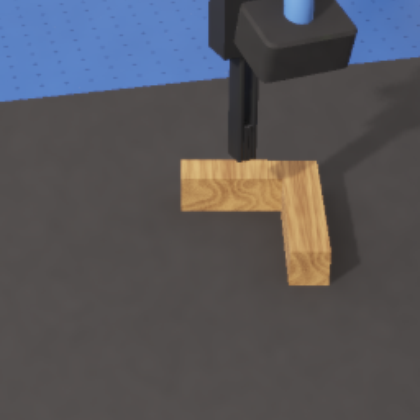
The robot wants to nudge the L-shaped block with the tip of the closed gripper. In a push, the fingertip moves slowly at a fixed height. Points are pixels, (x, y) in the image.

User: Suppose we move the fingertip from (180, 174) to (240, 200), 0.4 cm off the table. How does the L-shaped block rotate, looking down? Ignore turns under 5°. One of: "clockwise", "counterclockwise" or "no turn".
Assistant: counterclockwise
